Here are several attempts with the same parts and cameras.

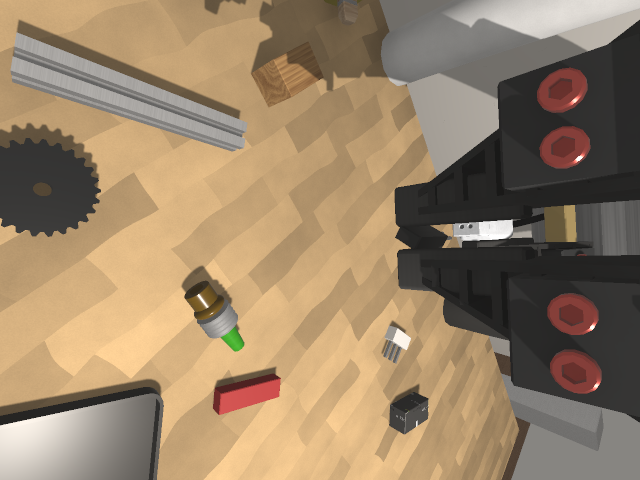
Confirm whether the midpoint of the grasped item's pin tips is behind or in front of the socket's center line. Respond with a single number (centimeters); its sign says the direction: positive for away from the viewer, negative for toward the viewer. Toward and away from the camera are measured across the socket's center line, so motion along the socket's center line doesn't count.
-0.03
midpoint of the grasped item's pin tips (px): (446, 235)

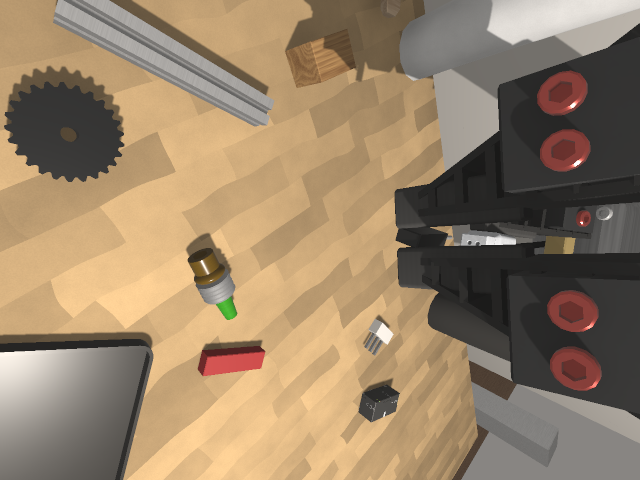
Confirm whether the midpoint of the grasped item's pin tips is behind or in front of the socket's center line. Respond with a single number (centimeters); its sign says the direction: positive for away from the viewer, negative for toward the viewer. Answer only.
-0.14
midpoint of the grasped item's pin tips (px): (446, 235)

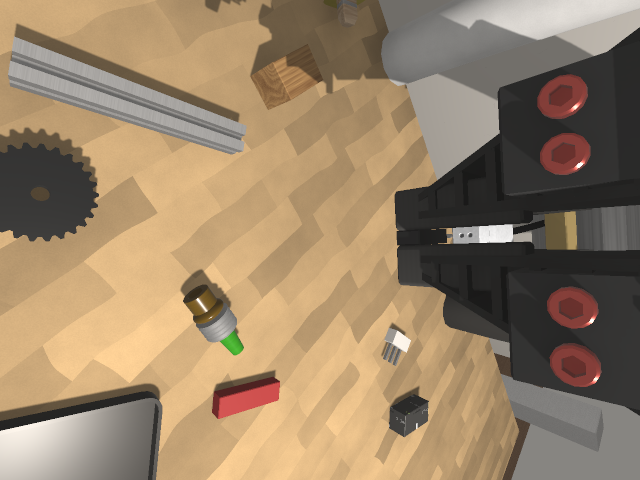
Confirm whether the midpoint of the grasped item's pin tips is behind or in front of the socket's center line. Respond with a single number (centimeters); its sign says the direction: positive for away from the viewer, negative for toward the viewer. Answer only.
0.00
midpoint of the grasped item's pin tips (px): (446, 236)

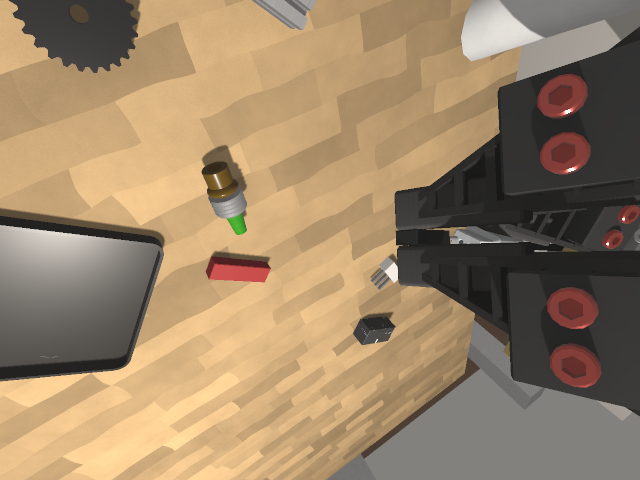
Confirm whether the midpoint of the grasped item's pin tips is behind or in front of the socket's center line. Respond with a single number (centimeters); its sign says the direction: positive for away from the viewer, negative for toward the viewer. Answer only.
-0.07
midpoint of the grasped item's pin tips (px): (451, 238)

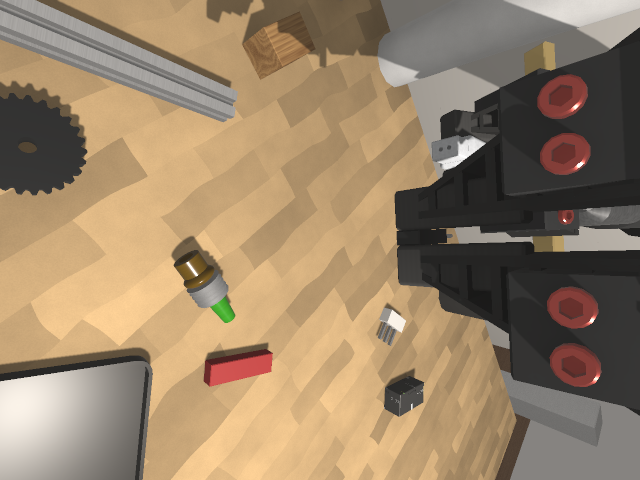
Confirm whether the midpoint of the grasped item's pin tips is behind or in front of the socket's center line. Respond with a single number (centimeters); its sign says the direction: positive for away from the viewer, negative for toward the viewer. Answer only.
-1.10
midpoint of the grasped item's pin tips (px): (446, 236)

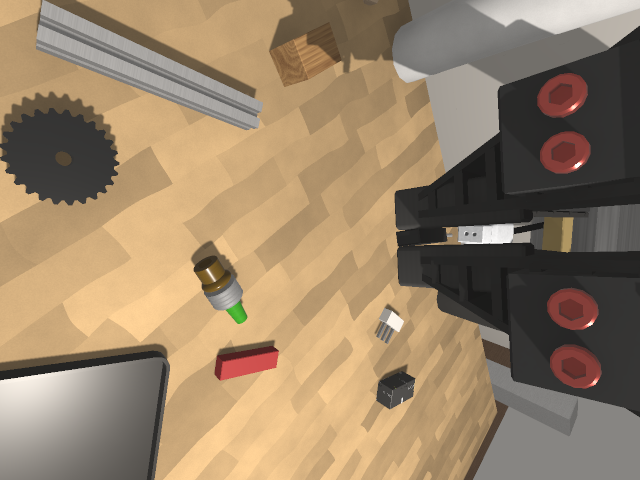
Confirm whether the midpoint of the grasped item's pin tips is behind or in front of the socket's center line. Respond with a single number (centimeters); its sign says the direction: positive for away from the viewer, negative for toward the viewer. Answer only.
-0.29
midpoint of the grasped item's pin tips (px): (446, 235)

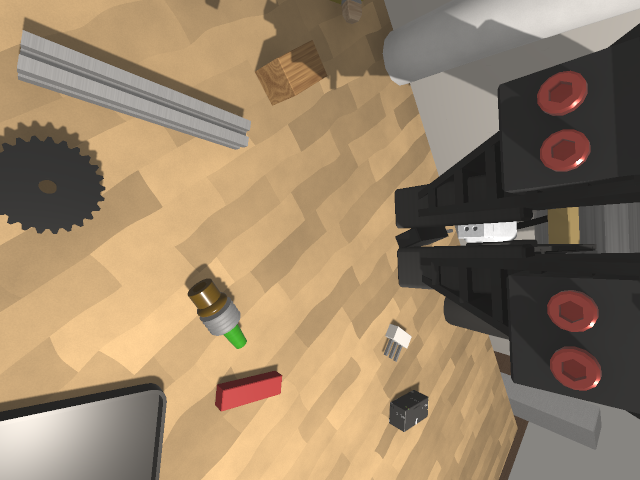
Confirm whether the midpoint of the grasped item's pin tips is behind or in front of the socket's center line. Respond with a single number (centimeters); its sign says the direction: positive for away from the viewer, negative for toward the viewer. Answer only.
0.00
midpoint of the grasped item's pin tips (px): (447, 232)

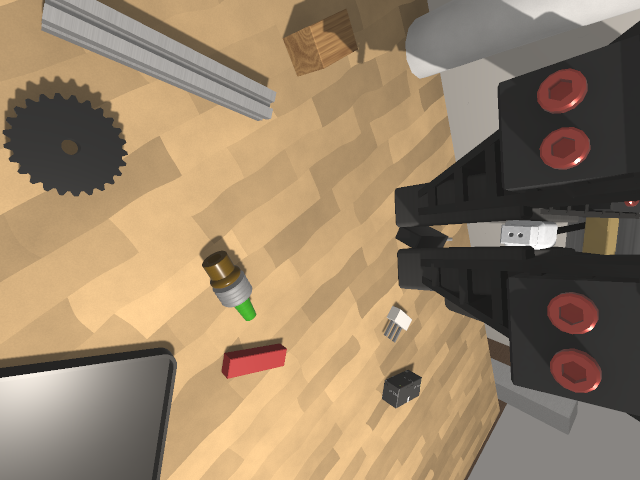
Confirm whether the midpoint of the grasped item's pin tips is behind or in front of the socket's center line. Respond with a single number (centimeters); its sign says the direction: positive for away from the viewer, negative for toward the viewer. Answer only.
1.02
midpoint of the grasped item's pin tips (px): (446, 237)
